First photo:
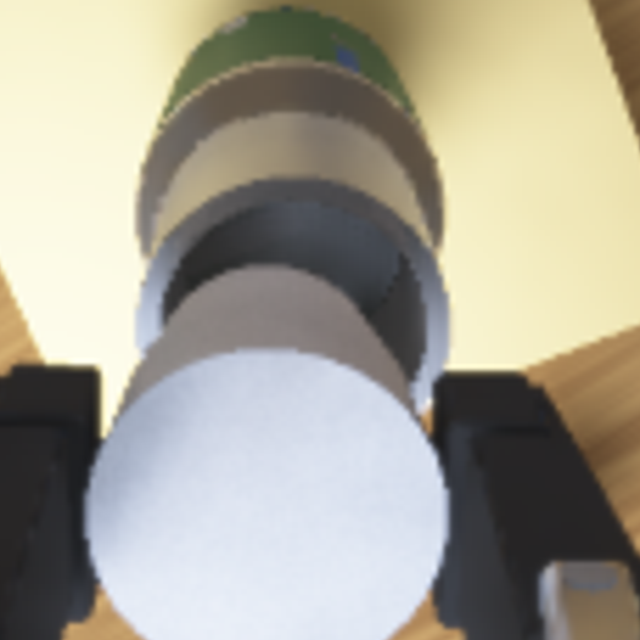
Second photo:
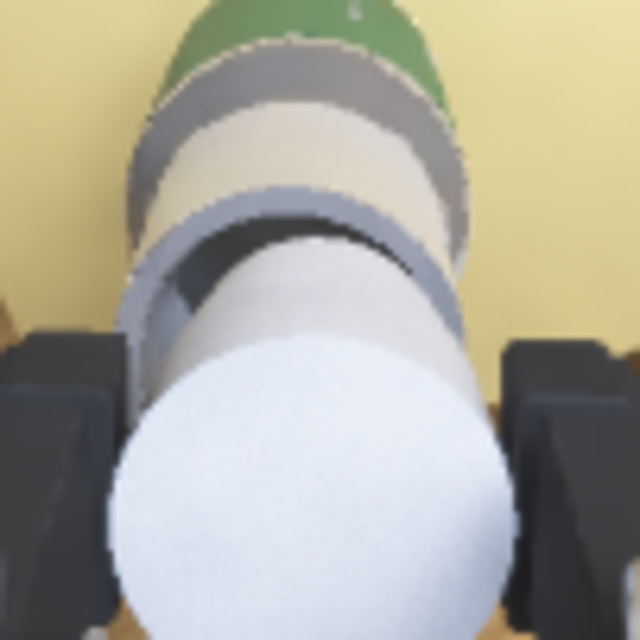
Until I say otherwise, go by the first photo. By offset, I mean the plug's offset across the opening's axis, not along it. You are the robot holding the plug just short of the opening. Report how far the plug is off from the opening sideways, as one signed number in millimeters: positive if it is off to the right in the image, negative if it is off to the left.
-3.3 mm
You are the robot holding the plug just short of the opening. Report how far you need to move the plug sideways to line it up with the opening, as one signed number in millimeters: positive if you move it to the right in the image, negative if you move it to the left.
+3.3 mm
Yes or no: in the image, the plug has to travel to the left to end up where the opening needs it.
No
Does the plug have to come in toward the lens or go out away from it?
in
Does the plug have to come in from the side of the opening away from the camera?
Yes
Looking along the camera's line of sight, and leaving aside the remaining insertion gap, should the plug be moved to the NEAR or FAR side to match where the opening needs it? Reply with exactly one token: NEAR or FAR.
NEAR
